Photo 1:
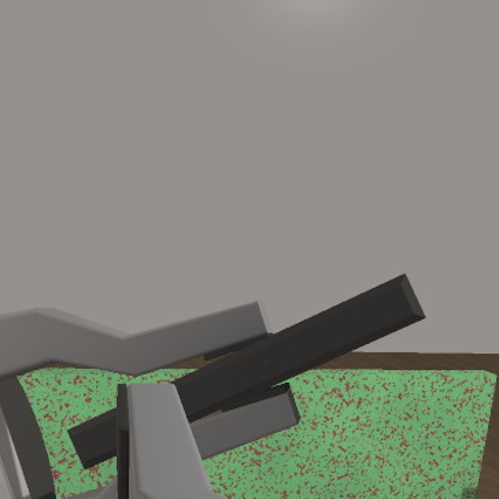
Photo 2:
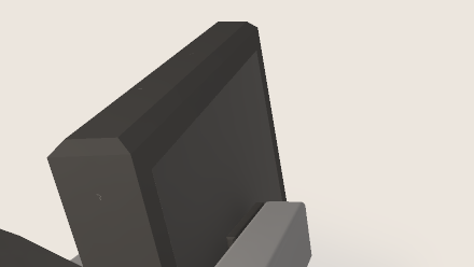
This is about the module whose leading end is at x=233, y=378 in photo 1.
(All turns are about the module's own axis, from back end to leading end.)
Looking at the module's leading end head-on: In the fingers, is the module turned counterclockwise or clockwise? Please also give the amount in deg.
Counterclockwise, 7 degrees
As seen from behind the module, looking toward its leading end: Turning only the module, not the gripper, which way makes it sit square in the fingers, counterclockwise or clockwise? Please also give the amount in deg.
Counterclockwise, 7 degrees
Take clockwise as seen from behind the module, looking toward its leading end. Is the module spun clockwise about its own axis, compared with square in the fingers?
Yes
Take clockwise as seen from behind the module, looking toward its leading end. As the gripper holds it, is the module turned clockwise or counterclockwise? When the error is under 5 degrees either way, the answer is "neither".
Clockwise
